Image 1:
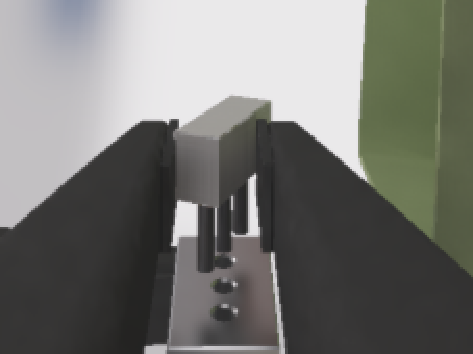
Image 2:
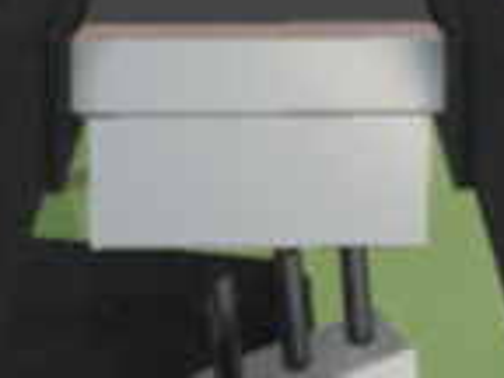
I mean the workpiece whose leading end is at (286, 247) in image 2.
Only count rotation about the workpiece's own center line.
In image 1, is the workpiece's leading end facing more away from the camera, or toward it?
Away
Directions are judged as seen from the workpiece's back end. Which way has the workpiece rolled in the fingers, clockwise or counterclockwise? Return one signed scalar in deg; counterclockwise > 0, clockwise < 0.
-25
